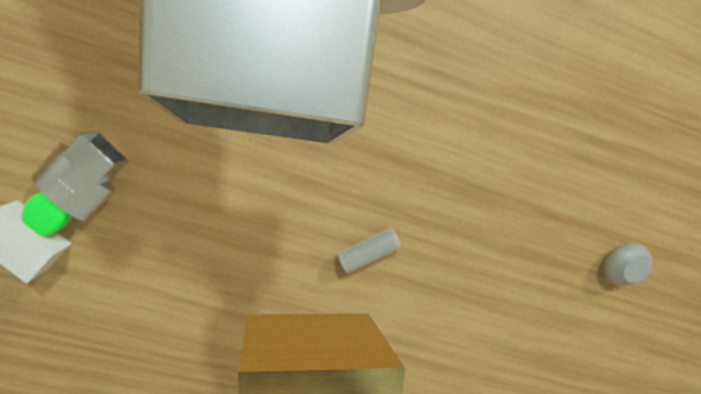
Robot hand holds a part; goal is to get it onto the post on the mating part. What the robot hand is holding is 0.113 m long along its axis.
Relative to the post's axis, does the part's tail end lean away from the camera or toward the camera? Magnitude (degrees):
away, 1.7 degrees
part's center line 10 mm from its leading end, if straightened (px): (256, 46)
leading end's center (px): (257, 124)

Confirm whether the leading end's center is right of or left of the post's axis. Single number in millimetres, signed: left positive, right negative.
+9

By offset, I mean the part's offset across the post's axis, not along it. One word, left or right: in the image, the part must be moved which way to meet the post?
right
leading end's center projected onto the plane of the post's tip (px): (259, 327)

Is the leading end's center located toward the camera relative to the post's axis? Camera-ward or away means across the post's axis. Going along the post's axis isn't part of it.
no

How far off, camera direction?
4 mm too far from the camera.
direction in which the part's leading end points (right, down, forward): [-0.12, 0.96, 0.24]
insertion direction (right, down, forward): [-0.03, 0.96, 0.27]
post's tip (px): (315, 337)

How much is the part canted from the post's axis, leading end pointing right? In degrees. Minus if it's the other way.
-5.1
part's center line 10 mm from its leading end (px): (263, 47)
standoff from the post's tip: 31 mm
